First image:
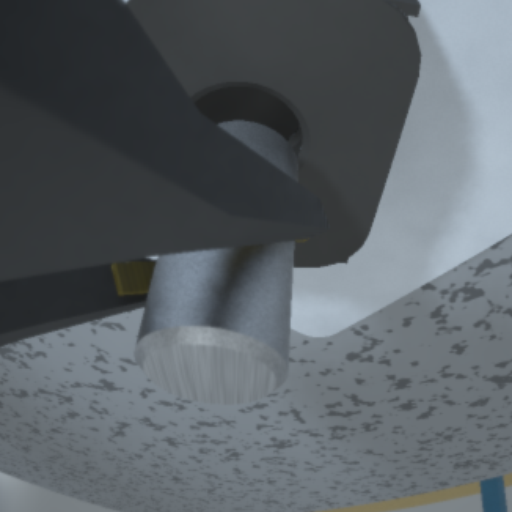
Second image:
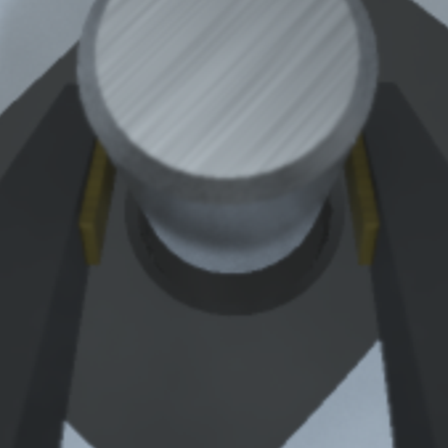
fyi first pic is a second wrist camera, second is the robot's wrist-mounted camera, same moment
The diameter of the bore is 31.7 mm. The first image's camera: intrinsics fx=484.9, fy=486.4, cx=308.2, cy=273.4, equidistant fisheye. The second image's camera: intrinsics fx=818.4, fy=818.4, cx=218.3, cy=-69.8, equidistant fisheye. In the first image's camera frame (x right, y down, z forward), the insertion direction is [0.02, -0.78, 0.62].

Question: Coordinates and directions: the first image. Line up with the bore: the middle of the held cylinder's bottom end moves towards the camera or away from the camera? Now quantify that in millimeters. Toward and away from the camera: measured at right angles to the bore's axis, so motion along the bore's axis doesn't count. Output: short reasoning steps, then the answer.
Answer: Tip at (243, 161), bore at (240, 141)
Gap along the axis ≈ 6.7 mm
Pushed straight in, it lands at (246, 145)
Its miss has a component of 2.8 px away from the camera
Scale that way ≈ 3.09 px/mm
Offset = 2.8 / 3.09 = 0.9 mm
Answer: towards, 0.9 mm
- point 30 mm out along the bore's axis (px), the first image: (224, 225)
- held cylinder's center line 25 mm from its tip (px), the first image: (230, 235)
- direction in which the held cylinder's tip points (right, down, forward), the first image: [0.02, -0.78, 0.62]
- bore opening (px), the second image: (234, 207)
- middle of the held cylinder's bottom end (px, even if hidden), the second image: (232, 187)
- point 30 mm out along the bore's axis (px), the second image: (233, 163)
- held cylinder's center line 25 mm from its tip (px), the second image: (230, 146)
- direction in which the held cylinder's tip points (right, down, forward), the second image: [0.02, 0.50, 0.86]
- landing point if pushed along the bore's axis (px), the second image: (232, 196)
